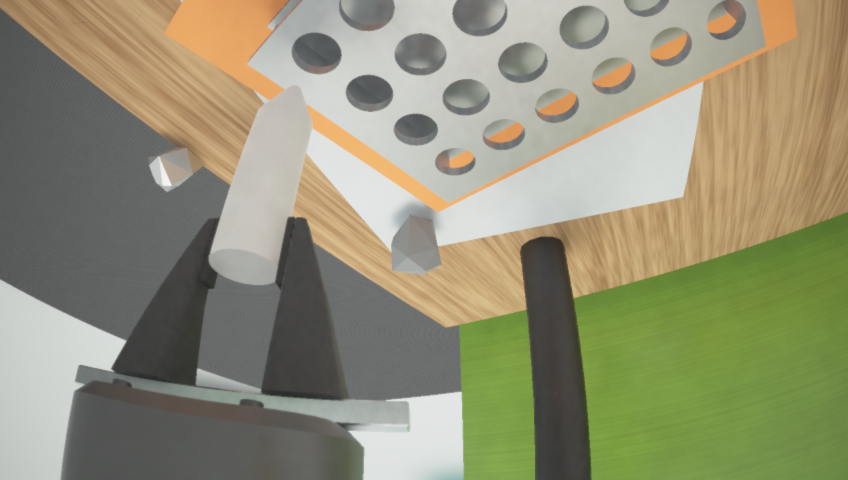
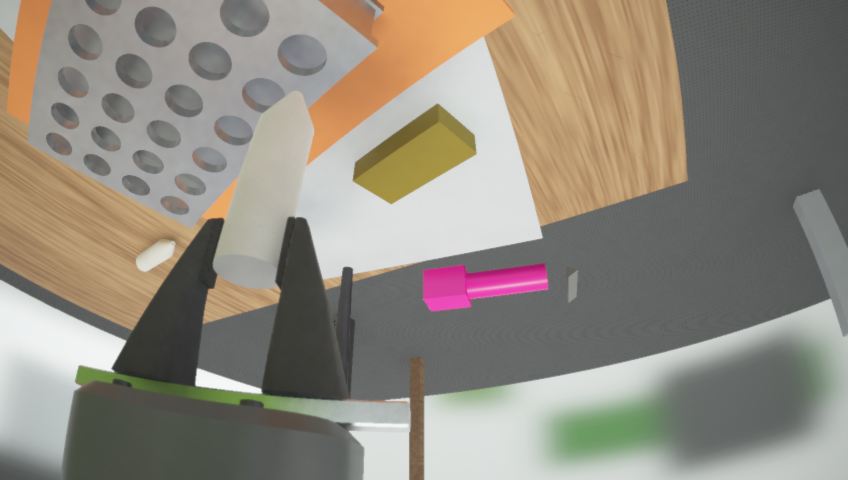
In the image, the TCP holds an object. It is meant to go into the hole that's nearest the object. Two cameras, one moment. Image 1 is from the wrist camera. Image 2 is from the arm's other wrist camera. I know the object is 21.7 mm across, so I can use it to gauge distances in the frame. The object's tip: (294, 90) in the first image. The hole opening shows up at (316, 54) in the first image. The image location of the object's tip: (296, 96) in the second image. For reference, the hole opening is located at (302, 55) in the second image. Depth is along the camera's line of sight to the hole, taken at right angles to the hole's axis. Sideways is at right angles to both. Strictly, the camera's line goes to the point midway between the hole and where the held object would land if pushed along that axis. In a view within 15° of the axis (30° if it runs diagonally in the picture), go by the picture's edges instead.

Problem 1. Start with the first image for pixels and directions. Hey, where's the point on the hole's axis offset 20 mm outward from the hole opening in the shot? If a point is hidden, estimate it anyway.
(307, 79)

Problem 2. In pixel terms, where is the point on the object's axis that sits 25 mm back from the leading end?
(280, 132)

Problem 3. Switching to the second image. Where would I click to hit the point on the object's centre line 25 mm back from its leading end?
(282, 138)

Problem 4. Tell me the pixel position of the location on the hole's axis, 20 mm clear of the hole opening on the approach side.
(292, 81)

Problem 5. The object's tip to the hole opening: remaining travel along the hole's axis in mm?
28.5 mm

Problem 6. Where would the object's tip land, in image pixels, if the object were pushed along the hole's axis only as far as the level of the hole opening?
(309, 57)

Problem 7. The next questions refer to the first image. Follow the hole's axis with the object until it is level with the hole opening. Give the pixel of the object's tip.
(308, 52)
